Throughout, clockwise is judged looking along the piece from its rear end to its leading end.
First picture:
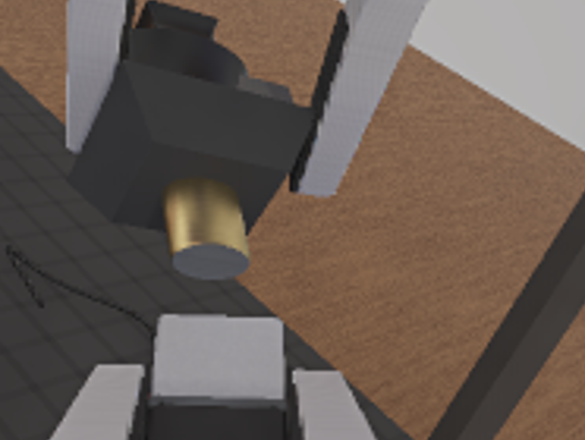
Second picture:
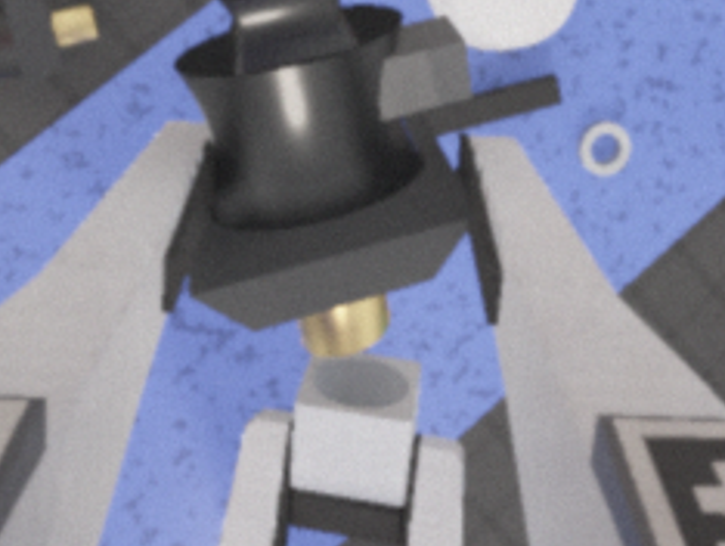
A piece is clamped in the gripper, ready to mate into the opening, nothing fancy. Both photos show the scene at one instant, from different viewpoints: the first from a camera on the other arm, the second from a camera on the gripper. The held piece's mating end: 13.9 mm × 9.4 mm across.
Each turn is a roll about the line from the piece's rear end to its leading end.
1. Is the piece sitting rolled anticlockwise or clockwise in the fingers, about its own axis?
anticlockwise

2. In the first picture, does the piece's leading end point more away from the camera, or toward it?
toward
